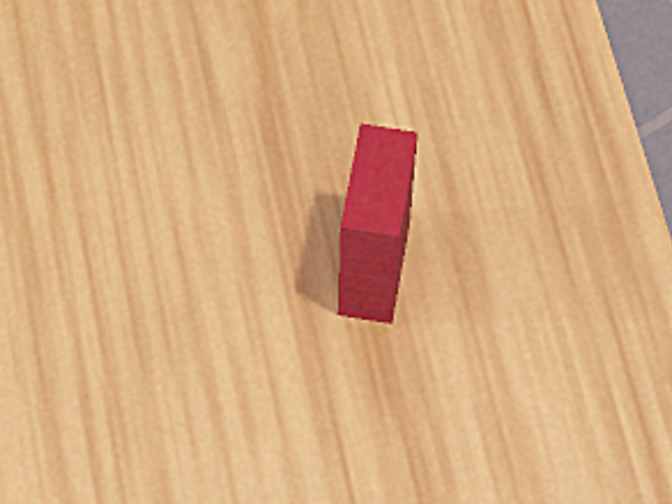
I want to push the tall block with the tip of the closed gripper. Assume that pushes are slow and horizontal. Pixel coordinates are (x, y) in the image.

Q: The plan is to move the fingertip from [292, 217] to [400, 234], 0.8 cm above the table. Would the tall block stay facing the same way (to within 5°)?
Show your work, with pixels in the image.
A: In the image, it goes mostly right.
The center of mass is at [376, 226]. Projected to the push's height, it's at [374, 259].
The push's line passes above the center of mass.
Pushing right, above the center of mass, turns it clockwise.
Answer: No
